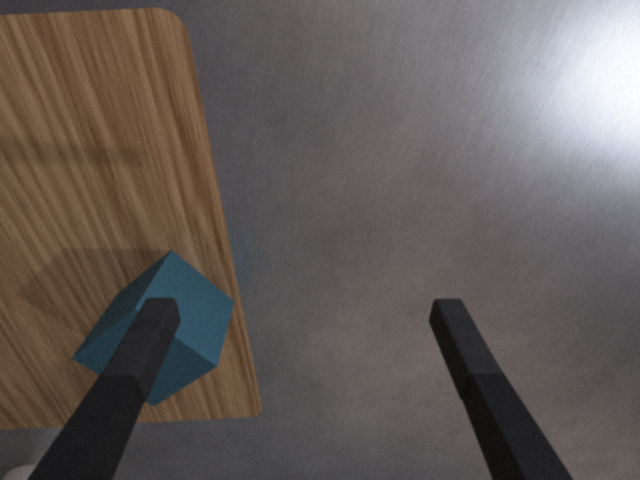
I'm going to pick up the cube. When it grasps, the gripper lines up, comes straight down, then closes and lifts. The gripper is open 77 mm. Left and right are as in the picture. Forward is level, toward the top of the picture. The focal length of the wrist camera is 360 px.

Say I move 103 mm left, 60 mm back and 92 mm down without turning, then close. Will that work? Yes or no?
No

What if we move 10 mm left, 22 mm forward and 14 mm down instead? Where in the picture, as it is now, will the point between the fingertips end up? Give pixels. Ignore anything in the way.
(274, 224)

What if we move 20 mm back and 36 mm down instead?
(307, 289)

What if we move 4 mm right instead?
(319, 309)

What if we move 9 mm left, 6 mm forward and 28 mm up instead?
(266, 372)

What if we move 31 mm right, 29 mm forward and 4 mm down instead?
(417, 218)

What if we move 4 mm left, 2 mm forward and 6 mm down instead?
(293, 293)

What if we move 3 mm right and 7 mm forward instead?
(316, 293)

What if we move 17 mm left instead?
(250, 311)
